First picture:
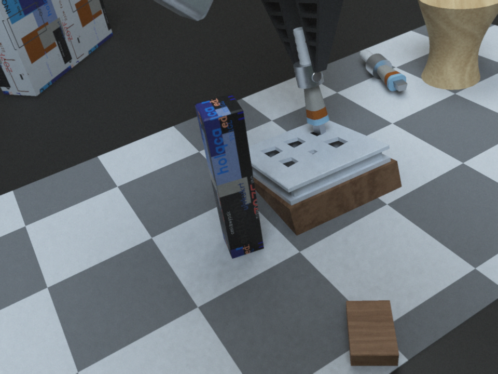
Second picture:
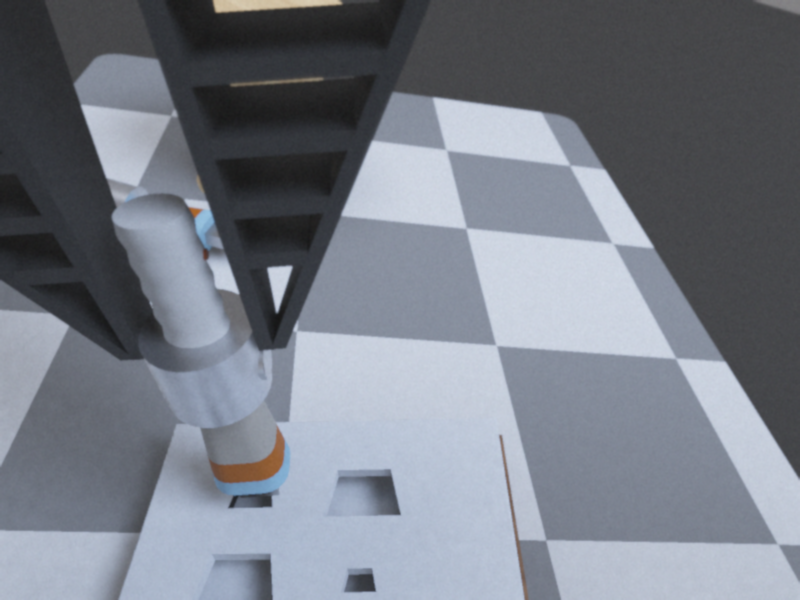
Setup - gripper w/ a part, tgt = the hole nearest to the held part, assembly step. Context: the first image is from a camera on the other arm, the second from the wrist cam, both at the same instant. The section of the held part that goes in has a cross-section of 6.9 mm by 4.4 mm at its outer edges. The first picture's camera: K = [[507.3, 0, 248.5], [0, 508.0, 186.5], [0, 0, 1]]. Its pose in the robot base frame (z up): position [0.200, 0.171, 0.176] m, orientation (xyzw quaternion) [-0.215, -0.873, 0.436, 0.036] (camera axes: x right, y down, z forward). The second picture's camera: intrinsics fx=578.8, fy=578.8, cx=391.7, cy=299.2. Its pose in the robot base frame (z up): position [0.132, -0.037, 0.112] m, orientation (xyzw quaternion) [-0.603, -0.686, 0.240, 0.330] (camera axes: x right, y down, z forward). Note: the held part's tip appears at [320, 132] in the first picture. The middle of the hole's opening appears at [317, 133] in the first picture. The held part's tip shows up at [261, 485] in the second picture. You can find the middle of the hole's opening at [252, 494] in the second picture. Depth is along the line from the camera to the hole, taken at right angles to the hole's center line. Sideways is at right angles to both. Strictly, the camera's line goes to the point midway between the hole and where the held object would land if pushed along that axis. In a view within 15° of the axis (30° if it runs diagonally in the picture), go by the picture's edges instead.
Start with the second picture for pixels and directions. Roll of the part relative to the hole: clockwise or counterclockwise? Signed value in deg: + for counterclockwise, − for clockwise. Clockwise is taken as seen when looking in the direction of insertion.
+4
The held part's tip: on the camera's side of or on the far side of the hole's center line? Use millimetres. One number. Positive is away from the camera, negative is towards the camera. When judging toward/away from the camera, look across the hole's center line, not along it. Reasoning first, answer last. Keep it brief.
The second picture: leading end at [261, 485], hole at [252, 494]
The first picture: leading end at [320, 132], hole at [317, 133]
Let g be the gap along the axis, d the offset away from the second picture's camera, and s the offset to the right in the second picture
s ≈ 1.9 mm
In the second picture it looks 0.6 mm out along the axis: 0.54 g + 0.84 d - 0.01 s = 0.6
In the first picture it looks 0.0 mm out along the axis: 0.92 g + 0.32 d - 0.21 s = 0.0
Solving: g = 0.2 mm, d = 0.6 mm
Answer: +0.6
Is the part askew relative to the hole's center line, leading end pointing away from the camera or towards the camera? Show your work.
Leading end at [261, 485]
50 mm back along its center line: [178, 282]
If it were straight, that would be at [181, 271]
The difference has a component of 9.1 px towards the camera
At about 5.0 px/mm, that's 9.1 / 5.0 = 1.8 mm
Its rear end leans asin(1.8 / 50) = 2° that way, so its leading end points away from the camera
Answer: away
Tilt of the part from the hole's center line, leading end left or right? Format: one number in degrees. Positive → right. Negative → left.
+1
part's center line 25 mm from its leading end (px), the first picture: [312, 92]
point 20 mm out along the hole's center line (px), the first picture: [311, 100]
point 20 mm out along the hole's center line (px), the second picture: [226, 428]
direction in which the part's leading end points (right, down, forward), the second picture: [0.04, 0.71, 0.70]
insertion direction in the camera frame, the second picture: [0.04, 0.74, 0.68]
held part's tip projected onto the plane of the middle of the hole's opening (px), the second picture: [262, 486]
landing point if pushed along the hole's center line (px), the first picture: [320, 132]
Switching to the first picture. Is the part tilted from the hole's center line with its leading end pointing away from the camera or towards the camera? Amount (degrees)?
1 deg away
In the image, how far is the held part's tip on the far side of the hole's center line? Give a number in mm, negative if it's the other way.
-0.5
